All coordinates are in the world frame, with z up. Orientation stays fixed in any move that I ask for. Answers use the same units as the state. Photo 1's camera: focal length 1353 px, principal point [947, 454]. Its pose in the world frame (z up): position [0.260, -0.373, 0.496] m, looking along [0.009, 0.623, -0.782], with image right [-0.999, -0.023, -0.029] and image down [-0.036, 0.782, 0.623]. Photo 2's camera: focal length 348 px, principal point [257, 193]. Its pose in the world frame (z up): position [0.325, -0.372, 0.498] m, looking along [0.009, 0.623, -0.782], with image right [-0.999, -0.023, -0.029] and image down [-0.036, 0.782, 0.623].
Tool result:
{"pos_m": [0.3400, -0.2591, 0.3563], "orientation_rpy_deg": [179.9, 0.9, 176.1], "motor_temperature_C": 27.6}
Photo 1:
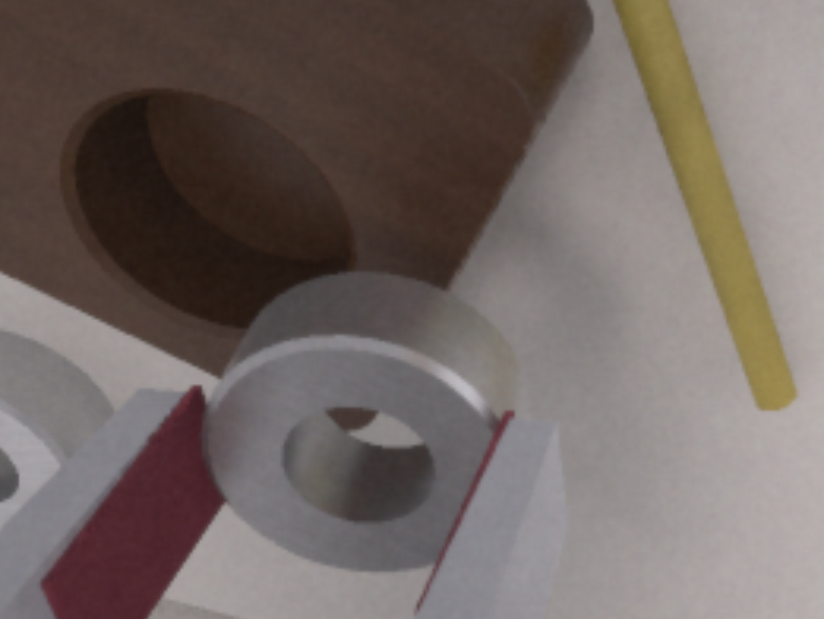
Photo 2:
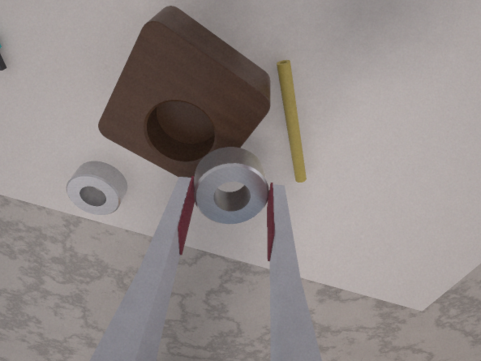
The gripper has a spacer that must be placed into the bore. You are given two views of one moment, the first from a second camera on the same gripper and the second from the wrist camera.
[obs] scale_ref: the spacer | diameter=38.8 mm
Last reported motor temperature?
27.6 C

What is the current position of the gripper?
[0.3400, -0.2591, 0.3563]

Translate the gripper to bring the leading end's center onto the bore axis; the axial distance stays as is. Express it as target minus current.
[0.0300, -0.0147, 0.0000]
